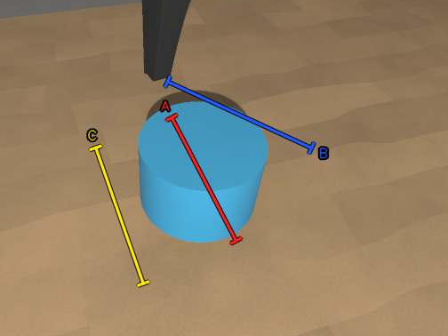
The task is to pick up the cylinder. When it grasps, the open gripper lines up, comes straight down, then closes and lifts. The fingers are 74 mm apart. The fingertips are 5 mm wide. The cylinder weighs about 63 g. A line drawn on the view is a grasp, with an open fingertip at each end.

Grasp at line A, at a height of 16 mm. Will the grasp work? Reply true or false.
true
